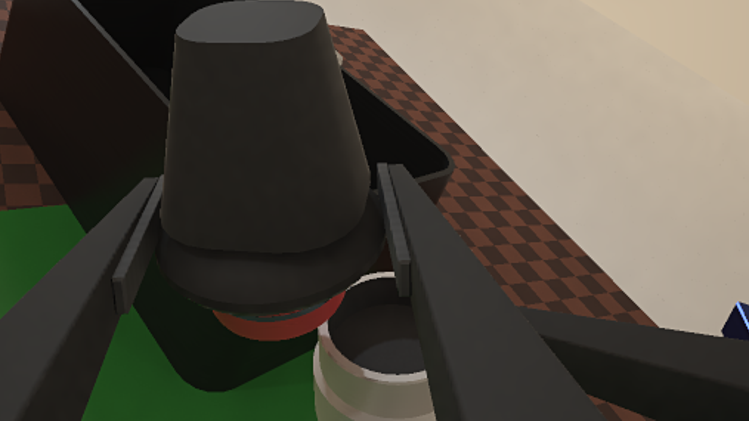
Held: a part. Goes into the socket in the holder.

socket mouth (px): [394, 321]
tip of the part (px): [279, 291]
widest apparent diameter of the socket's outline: 134 px
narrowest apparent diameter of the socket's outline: 97 px
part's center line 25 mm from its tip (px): [269, 194]
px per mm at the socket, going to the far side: 3.2
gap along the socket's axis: 10.3 mm
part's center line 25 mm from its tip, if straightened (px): [272, 193]
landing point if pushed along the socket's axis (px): [281, 329]
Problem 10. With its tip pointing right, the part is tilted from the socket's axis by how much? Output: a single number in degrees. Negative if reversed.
+2
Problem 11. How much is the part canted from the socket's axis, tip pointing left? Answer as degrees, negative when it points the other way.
-2
